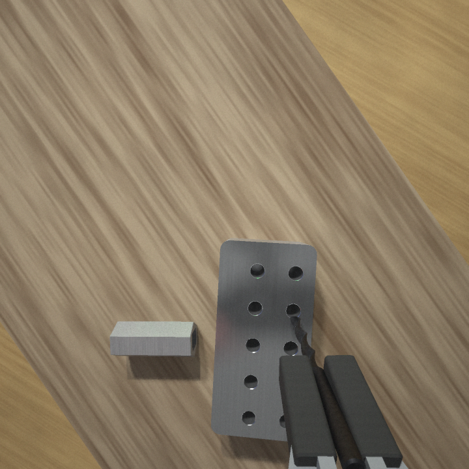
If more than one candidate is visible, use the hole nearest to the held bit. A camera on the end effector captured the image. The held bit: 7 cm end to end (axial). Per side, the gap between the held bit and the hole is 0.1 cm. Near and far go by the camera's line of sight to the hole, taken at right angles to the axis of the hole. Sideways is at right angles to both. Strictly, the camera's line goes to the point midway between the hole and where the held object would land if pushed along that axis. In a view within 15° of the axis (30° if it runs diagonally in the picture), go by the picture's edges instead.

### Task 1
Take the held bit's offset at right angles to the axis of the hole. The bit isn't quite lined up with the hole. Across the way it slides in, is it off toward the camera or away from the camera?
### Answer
away

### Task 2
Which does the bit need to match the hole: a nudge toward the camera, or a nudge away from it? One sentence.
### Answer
It needs a nudge toward the camera.

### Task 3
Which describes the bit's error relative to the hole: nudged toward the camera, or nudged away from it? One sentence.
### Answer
It's nudged away from the camera.

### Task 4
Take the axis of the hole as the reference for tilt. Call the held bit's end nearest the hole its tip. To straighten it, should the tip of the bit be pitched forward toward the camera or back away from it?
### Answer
The tip should be pitched back away from the camera.

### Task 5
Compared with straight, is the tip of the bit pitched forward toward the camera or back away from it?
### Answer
The tip is pitched forward toward the camera.
